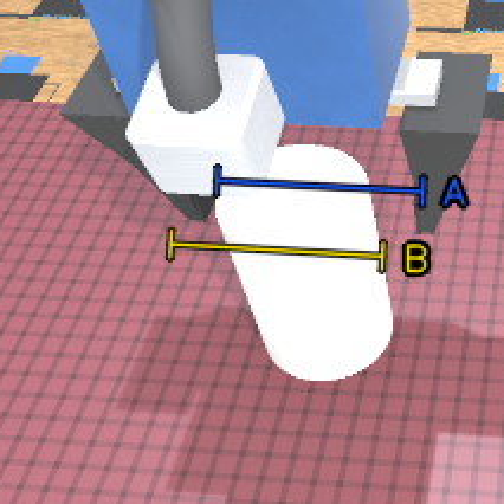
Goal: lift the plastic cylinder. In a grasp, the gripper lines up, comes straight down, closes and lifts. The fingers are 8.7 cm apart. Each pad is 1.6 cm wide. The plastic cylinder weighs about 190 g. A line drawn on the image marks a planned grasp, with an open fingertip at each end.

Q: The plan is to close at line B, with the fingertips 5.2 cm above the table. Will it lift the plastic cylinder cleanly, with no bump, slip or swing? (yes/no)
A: yes
